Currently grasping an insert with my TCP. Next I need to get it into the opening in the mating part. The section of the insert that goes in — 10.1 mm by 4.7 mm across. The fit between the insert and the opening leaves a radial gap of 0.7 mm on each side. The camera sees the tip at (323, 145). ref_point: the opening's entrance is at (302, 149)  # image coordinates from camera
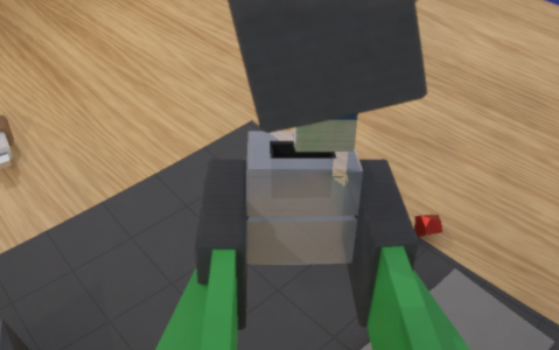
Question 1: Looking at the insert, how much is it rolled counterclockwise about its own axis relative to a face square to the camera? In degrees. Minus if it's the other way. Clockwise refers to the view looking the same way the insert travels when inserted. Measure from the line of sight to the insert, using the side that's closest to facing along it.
+8

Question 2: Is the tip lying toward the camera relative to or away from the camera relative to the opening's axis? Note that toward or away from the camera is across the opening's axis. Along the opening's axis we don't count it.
toward

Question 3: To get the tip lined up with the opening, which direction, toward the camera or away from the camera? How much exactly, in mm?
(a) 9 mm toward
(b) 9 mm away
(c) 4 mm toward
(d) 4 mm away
b
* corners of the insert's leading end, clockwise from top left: (295, 139), (348, 139), (352, 151), (296, 151)
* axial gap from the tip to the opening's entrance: 6 mm
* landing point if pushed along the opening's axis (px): (321, 175)
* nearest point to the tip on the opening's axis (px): (303, 121)
